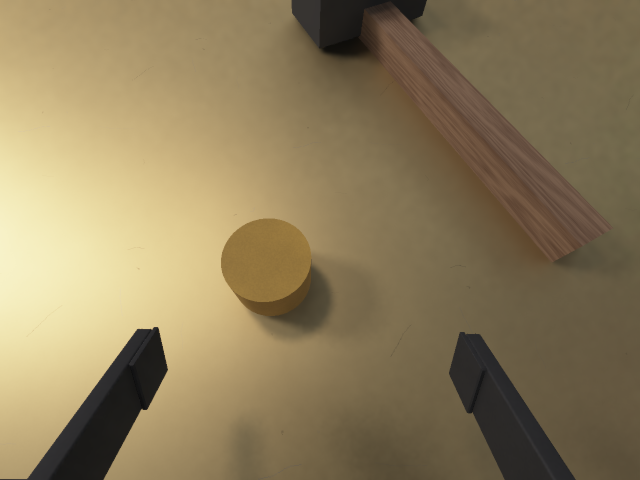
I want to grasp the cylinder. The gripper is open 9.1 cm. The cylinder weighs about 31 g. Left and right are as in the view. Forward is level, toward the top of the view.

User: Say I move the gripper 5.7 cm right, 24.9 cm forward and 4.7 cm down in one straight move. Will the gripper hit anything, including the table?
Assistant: Yes.

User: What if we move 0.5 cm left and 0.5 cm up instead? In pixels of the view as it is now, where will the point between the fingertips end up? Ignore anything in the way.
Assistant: [293, 348]

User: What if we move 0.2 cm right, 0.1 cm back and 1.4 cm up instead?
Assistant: [316, 348]
